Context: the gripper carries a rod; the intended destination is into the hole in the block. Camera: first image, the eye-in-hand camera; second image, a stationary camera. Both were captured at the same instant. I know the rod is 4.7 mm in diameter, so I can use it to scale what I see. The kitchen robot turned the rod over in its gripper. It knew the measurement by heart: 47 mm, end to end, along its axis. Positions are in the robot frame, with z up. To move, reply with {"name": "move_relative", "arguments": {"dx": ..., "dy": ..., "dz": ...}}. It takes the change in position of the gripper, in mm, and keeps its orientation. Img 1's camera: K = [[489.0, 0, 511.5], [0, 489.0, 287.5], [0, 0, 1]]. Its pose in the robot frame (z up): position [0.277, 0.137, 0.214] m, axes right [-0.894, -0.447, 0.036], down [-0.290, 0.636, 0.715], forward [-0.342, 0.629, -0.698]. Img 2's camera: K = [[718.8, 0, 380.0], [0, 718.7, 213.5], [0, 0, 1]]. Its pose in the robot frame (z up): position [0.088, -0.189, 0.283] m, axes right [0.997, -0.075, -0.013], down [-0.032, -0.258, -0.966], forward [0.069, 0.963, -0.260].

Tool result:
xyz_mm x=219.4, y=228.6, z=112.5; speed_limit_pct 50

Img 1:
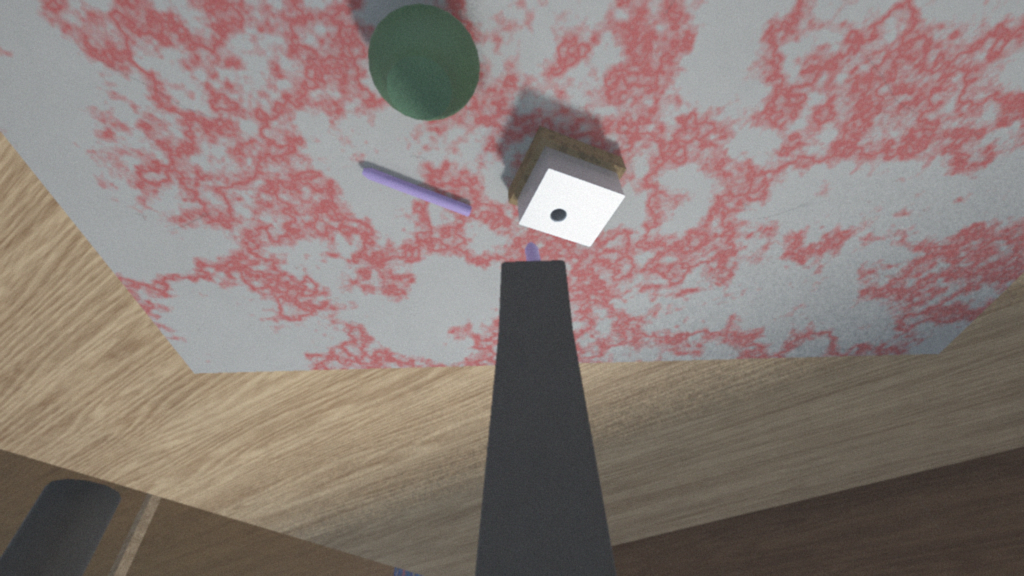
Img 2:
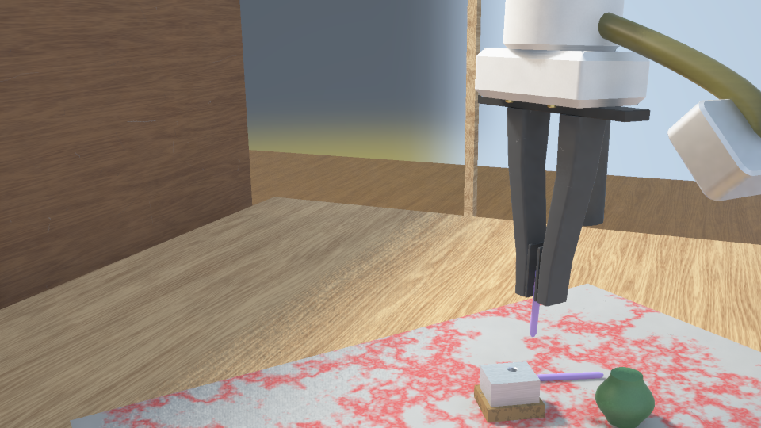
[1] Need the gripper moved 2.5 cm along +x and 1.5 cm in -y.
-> {"name": "move_relative", "arguments": {"dx": 25.0, "dy": -15.0, "dz": 0.0}}
